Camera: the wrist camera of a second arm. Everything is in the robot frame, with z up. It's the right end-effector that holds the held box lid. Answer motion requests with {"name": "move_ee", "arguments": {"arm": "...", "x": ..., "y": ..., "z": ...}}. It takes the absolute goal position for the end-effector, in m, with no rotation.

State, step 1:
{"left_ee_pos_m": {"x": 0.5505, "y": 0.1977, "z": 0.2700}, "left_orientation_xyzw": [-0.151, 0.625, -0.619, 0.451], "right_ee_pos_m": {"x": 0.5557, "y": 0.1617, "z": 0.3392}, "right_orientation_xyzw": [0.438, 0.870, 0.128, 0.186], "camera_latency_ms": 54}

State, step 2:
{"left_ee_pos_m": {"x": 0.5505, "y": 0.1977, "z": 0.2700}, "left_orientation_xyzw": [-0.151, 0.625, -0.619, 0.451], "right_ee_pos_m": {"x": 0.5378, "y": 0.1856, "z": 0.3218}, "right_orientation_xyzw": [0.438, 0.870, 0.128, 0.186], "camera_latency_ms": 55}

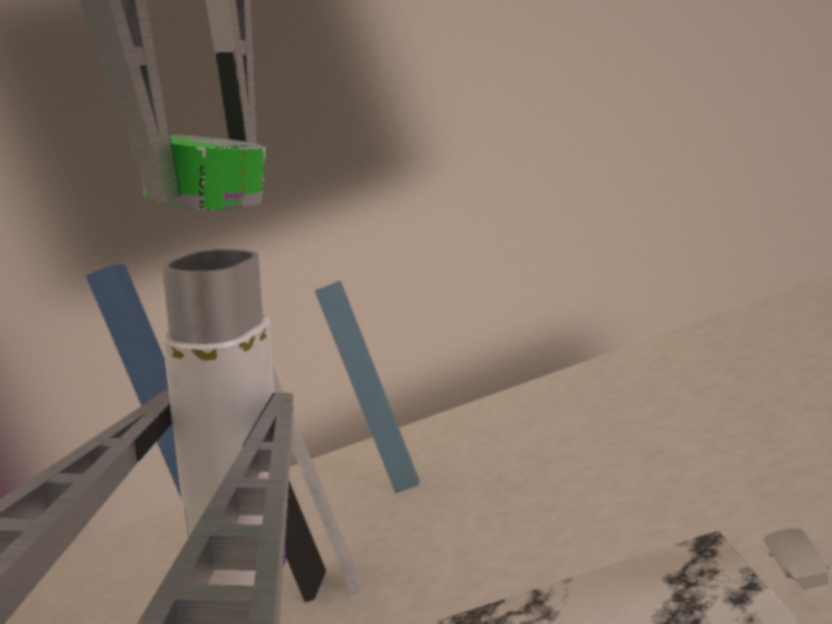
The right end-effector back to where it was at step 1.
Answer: {"name": "move_ee", "arguments": {"arm": "right", "x": 0.5557, "y": 0.1617, "z": 0.3392}}
